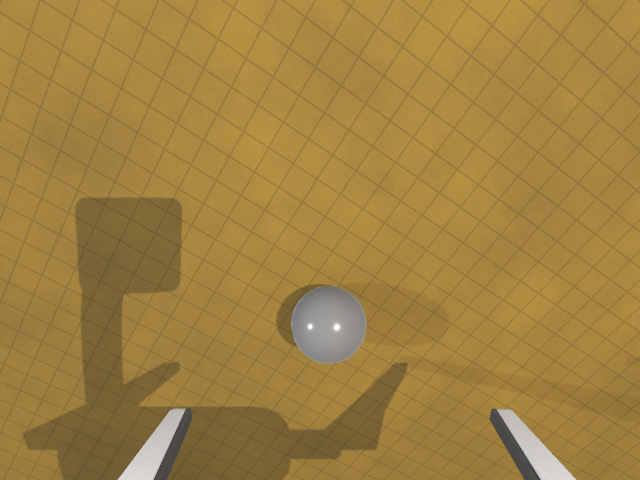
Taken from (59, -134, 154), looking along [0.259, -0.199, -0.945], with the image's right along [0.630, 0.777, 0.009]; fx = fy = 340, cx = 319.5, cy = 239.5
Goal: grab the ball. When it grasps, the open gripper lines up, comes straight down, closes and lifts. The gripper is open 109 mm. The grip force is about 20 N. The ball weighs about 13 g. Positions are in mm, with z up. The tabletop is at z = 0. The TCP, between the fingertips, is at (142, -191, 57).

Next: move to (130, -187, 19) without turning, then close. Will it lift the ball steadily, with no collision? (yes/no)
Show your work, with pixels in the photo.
Open fingertips: (207, 324) and (444, 326)
Their height above the table: 19 mm
Way in: clear.
The fingers overlap it by 16 mm from their tips.
Width at the pads: 34 mm
Once gripped, the pads press on it about 10° from head-on.
Weight: about 13 g
Center of mass: (328, 323), 0 mm horizontally from the middle of where it's gripped
The pads can hold that.
Answer: yes
